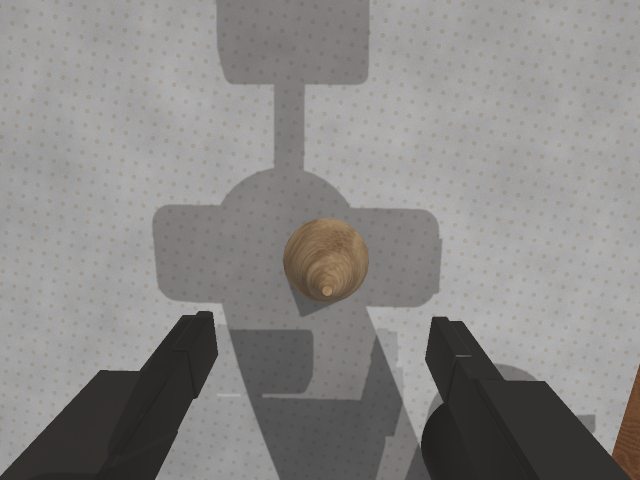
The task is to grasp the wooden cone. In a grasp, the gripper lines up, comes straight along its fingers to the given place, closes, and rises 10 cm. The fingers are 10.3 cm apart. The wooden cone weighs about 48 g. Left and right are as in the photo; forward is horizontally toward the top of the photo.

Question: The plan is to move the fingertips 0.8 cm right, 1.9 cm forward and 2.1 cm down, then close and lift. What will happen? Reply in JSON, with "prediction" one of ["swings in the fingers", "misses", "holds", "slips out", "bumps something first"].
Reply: {"prediction": "holds"}

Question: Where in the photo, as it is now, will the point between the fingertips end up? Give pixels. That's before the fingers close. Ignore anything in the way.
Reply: [336, 287]
